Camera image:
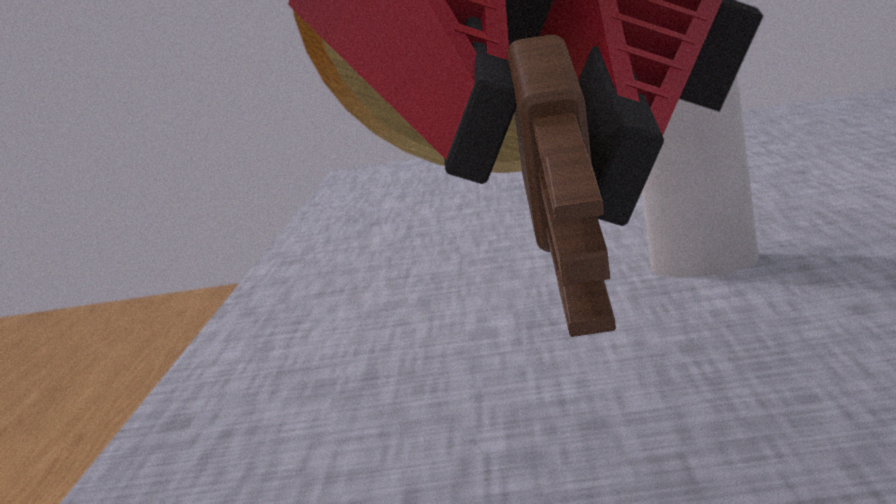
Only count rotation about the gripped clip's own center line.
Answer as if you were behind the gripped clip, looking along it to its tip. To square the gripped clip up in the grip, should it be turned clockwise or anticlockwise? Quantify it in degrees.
27 degrees anticlockwise
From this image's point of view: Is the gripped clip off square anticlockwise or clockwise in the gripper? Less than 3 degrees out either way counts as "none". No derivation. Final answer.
anticlockwise
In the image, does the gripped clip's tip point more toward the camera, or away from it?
toward
